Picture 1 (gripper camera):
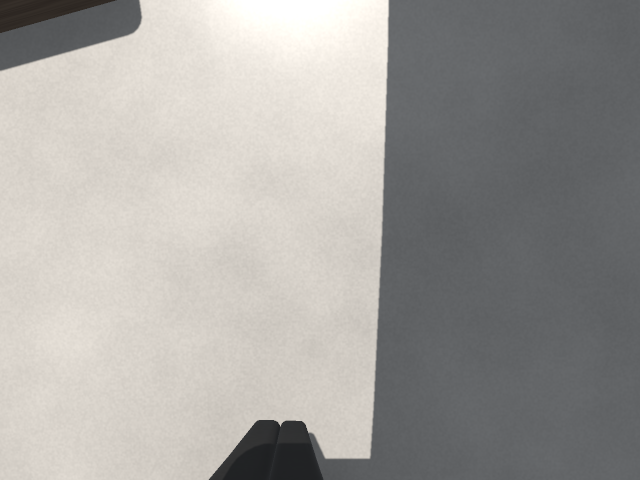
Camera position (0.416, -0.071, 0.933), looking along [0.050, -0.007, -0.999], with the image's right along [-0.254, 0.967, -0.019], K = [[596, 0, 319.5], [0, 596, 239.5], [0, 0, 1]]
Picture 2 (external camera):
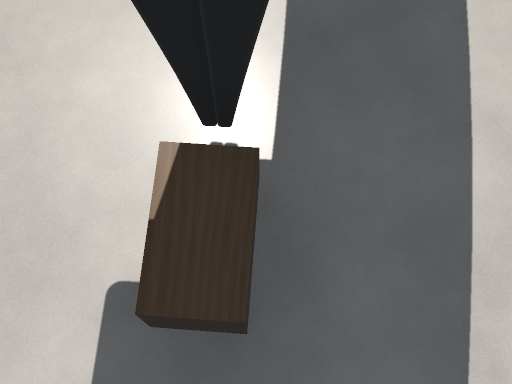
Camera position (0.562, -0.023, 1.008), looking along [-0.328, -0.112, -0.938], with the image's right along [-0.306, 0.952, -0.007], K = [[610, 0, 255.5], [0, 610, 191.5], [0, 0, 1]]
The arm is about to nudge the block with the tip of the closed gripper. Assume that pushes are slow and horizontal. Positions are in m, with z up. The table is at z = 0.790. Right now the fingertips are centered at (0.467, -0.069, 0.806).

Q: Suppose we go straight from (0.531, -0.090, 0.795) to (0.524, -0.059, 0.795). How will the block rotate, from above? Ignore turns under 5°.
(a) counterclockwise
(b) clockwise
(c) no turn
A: a
